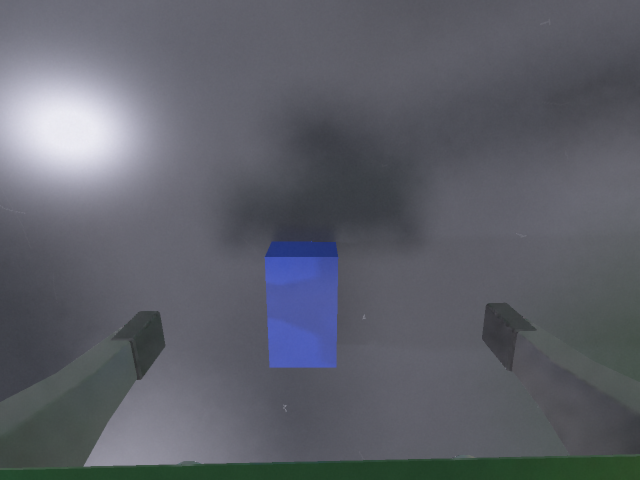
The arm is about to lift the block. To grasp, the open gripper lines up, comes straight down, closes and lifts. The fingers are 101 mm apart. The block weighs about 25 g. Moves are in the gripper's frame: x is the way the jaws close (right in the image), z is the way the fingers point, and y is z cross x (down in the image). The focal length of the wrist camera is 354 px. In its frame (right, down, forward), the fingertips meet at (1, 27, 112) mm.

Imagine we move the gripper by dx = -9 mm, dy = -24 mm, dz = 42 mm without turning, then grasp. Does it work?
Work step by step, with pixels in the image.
Open fingertips: (175, 223) and (421, 217)
Their height above the table: 6 mm
Way in: clear.
Between the pads: nothing. They close 5 mm to the side of it.
Answer: No

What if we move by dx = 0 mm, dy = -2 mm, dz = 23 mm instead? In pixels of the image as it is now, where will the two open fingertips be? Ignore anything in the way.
(188, 292) and (455, 286)

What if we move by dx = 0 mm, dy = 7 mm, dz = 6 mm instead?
(173, 337) and (473, 330)

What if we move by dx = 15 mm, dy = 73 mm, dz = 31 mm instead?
(247, 434) and (468, 429)

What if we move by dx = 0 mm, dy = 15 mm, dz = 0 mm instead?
(170, 369) and (478, 362)

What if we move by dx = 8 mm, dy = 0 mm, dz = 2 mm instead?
(190, 325) and (504, 317)

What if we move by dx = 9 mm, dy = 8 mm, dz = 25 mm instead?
(217, 313) and (477, 307)
